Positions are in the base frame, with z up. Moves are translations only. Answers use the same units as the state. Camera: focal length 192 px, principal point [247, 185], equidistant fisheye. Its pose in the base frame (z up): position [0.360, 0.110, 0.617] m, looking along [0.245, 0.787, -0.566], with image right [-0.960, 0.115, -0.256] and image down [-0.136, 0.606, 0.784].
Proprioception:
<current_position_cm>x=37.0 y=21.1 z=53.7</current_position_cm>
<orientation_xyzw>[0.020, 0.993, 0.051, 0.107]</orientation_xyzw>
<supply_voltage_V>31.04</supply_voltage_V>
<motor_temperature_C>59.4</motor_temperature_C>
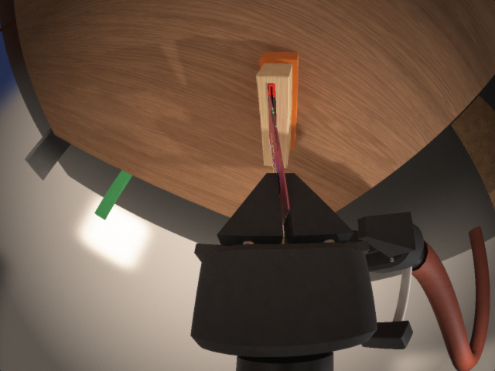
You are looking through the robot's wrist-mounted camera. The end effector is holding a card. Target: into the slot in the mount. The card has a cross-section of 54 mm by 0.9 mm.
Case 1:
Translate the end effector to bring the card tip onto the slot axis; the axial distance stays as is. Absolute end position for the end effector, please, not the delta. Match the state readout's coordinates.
x=37.0 y=21.3 z=53.7
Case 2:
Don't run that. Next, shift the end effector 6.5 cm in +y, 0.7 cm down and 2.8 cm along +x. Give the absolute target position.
x=39.8 y=27.6 z=53.0
